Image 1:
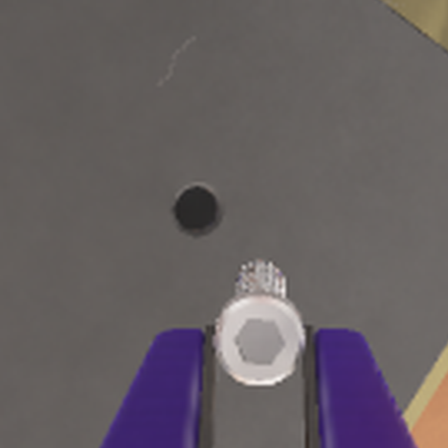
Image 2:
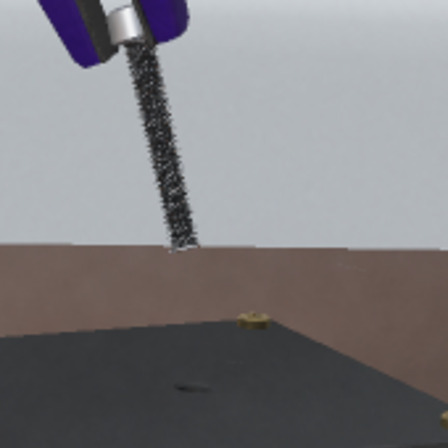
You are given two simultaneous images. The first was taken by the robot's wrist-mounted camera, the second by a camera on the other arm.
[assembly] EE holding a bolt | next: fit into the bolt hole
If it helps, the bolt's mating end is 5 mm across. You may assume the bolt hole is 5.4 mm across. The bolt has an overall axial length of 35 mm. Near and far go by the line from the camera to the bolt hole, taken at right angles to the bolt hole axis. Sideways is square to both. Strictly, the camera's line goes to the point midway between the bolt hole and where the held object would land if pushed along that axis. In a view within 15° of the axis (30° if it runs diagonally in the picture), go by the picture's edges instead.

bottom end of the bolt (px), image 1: x=260, y=283
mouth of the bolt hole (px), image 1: x=198, y=209
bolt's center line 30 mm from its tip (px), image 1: x=259, y=332
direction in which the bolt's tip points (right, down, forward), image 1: [0.00, -0.08, 1.00]
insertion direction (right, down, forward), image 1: [-0.33, -0.10, 0.94]
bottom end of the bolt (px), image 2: x=185, y=249
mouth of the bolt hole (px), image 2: x=194, y=387
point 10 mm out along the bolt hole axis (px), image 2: x=197, y=322
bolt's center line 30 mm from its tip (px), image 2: x=139, y=41
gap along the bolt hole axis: 21.7 mm
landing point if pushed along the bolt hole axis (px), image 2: x=178, y=394
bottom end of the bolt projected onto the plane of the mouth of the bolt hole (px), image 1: x=200, y=253
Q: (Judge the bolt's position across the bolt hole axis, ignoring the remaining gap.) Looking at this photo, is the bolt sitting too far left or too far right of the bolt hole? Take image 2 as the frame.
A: It's sitting too far left.
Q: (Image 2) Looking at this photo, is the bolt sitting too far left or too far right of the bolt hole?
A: It's sitting too far left.
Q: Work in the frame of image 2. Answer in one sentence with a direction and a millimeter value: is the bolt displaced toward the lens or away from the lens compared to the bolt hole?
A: It is displaced 4.6 mm toward the lens.
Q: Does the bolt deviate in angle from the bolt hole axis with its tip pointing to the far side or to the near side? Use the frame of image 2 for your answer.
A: near side
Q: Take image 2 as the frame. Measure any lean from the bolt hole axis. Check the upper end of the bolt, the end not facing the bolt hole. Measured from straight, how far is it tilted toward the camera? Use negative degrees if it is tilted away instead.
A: -11°
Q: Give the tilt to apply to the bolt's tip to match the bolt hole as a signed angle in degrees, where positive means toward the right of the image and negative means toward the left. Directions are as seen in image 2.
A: -16°
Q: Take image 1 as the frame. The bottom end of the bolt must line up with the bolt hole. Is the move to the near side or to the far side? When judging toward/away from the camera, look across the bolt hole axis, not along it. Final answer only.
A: near side
